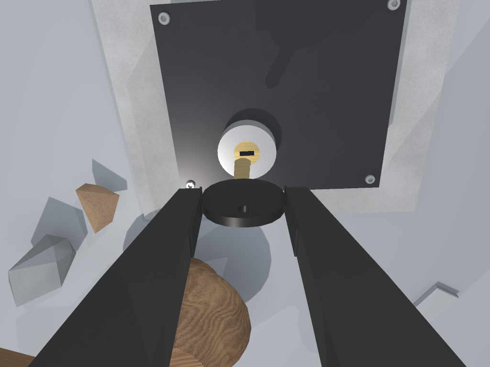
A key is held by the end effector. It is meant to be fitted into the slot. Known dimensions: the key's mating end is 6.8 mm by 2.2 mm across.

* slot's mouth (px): (246, 153)
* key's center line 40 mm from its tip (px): (243, 208)
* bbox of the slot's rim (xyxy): [239, 150, 254, 156]
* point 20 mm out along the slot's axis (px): (245, 171)
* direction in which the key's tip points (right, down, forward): [-0.01, -0.43, 0.90]
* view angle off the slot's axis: 23°
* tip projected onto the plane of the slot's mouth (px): (245, 139)
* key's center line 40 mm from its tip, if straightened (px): (237, 213)

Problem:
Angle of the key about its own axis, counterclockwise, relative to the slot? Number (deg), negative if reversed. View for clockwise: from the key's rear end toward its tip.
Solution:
-3

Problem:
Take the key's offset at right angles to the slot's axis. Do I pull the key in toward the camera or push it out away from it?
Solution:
Push it out away from the camera, 7.0 mm.

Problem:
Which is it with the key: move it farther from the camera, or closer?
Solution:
Move it farther from the camera, 7.0 mm.

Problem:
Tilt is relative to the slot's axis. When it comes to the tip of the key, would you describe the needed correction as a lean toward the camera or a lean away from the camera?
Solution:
Toward

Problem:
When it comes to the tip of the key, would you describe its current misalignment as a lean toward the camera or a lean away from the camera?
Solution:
Away

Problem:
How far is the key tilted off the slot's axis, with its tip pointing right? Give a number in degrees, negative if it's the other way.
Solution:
-2
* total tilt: 4°
